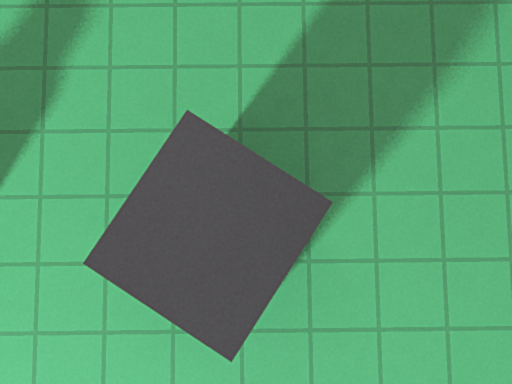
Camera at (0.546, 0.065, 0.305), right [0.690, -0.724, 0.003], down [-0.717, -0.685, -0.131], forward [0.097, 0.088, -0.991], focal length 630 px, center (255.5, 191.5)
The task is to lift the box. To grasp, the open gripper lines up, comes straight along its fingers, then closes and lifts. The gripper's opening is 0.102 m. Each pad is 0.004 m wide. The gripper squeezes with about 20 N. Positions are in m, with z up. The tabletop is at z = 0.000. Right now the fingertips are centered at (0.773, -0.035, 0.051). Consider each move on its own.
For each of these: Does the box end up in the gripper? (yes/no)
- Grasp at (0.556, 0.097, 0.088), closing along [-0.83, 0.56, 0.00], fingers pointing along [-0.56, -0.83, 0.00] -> no
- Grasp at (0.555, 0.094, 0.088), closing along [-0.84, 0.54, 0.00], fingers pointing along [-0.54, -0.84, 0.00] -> no
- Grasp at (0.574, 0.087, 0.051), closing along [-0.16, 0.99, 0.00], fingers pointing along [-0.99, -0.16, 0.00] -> yes
